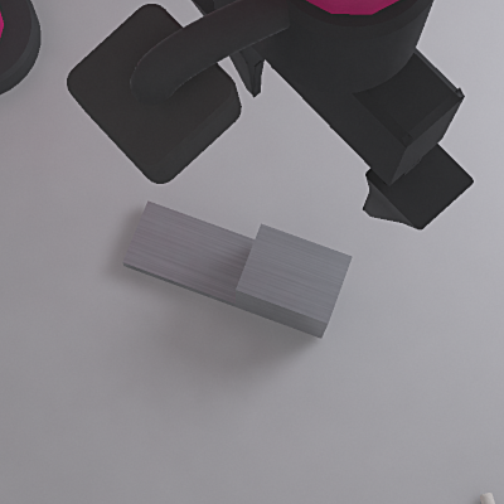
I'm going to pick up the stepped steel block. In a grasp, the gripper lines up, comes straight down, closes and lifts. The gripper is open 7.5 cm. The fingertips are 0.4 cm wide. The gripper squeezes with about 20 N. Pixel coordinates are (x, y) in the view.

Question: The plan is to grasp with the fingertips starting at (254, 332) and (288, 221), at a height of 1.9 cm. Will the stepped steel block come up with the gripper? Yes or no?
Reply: Yes
